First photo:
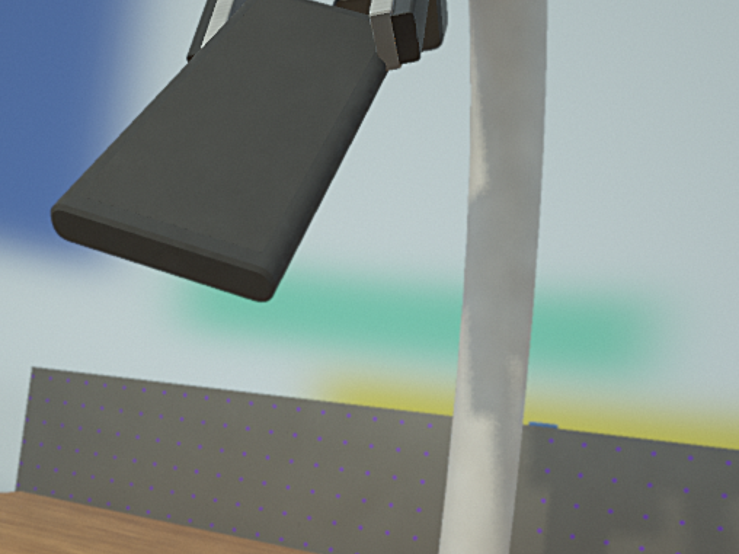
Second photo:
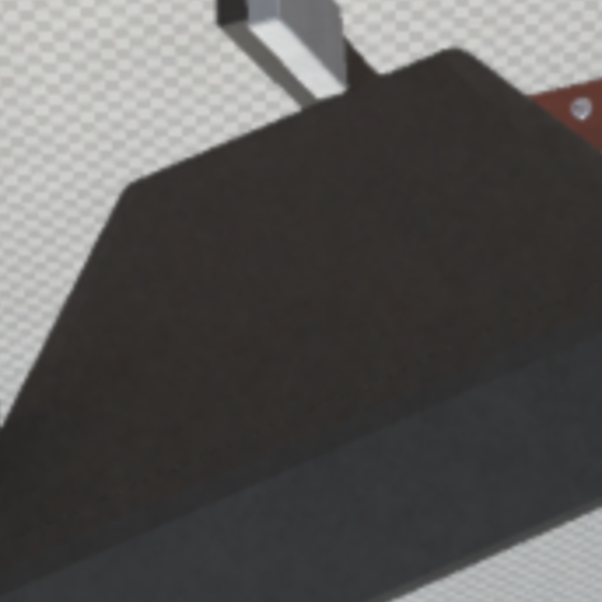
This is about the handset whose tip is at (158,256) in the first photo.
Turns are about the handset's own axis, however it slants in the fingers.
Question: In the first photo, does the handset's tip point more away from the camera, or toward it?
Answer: Toward

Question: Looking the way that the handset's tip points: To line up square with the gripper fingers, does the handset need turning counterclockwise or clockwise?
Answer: Clockwise
